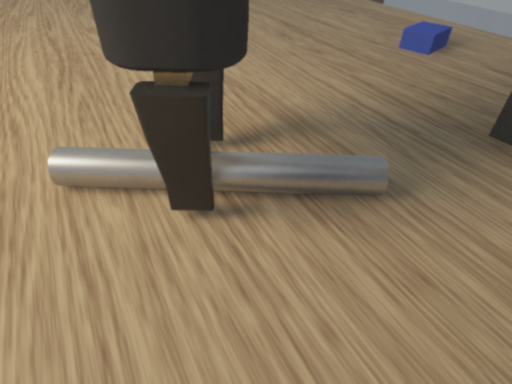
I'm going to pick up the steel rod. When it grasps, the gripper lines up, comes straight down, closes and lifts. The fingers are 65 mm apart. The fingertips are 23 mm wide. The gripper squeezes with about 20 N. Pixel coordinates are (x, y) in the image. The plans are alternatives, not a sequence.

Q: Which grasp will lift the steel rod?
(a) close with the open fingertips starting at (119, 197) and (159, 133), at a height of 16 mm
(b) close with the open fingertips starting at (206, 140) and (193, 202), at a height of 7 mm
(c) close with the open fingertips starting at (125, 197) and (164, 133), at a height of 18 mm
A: (b)

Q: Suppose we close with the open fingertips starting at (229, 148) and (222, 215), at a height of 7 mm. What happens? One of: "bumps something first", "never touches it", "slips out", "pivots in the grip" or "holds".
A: holds

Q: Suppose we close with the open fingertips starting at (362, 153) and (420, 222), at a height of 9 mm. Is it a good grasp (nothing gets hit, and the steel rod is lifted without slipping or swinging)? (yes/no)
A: no

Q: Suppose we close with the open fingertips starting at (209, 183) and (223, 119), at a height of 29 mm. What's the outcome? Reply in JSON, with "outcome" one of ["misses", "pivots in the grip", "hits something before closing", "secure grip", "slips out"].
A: {"outcome": "misses"}

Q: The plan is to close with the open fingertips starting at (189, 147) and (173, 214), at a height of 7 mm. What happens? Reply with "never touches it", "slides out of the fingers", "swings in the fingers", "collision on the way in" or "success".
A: success

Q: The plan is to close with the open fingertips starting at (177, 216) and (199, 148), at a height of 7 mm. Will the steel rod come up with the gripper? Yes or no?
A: Yes

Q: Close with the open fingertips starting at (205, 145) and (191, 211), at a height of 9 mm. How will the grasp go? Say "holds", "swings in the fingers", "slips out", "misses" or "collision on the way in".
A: holds

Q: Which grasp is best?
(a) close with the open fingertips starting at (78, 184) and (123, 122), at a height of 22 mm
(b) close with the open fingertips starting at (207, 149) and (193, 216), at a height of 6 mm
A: (b)
